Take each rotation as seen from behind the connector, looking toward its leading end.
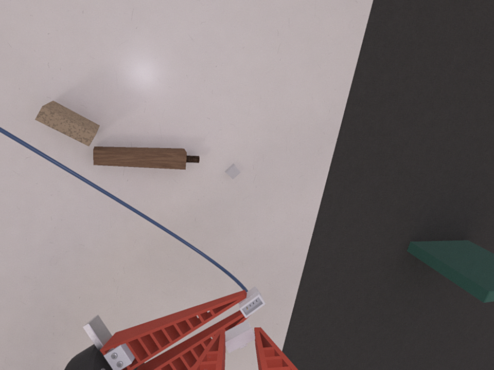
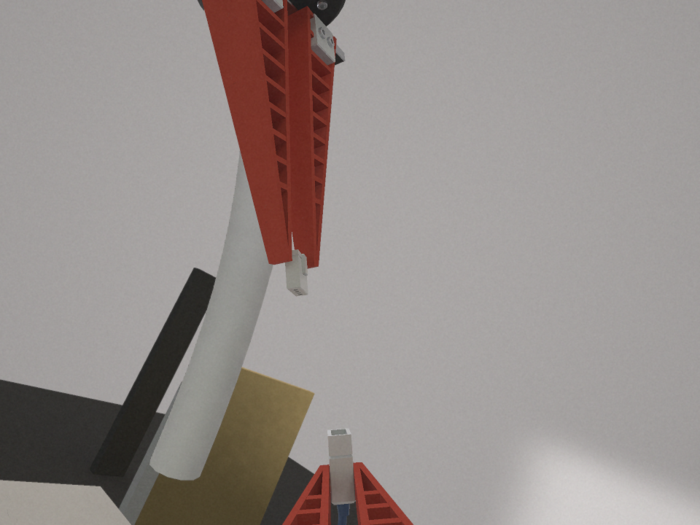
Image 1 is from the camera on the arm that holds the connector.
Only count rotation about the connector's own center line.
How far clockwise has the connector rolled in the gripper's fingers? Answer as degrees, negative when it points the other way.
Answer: -22.4

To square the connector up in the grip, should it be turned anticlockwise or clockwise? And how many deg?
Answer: 22.4° clockwise
